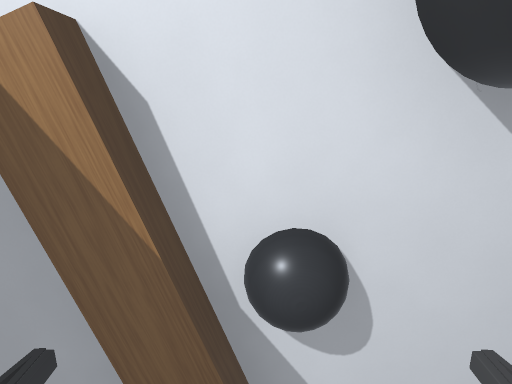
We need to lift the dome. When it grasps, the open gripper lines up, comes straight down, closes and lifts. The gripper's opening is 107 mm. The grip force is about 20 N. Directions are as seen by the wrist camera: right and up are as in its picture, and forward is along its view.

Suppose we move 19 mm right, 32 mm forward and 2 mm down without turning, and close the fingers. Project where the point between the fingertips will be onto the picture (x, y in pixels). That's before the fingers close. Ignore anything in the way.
(312, 319)

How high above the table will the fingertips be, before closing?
26 mm

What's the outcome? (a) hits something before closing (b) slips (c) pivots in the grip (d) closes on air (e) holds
d

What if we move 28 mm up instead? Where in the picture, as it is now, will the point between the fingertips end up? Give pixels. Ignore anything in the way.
(261, 249)

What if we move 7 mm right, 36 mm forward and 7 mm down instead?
(280, 329)
